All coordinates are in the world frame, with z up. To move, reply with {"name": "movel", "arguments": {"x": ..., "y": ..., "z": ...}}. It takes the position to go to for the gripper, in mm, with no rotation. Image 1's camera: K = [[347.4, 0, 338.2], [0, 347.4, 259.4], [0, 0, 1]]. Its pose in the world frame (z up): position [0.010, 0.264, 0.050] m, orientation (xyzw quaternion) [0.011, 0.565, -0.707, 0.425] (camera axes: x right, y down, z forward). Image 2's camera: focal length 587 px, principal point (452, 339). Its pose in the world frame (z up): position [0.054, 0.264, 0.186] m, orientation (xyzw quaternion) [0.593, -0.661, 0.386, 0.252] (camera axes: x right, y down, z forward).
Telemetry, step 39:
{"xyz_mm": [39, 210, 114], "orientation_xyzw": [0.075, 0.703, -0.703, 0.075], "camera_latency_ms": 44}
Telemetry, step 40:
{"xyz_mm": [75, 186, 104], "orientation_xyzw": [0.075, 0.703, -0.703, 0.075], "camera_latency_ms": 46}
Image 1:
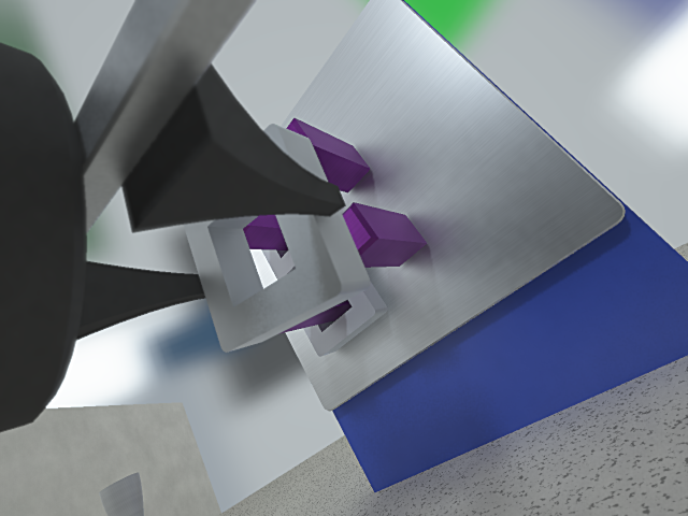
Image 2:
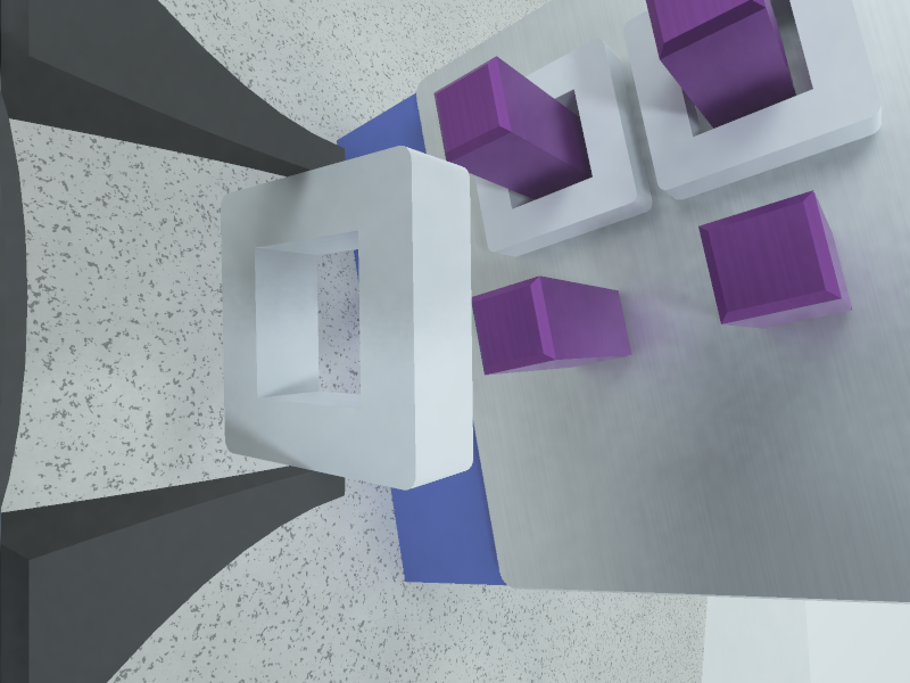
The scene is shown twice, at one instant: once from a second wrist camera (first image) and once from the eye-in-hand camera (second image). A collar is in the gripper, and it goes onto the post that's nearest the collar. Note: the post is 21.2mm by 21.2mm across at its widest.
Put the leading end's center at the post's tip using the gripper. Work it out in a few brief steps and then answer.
Now at [75, 186, 104]
Move by [-2, -44, 7]
x: 75 - 2 = 73
y: 186 - 44 = 142
z: 104 + 7 = 111
Final answer: {"name": "movel", "arguments": {"x": 73, "y": 142, "z": 111}}

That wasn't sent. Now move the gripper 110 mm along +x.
{"name": "movel", "arguments": {"x": 185, "y": 186, "z": 104}}

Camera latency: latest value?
46 ms

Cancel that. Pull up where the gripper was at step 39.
[39, 210, 114]
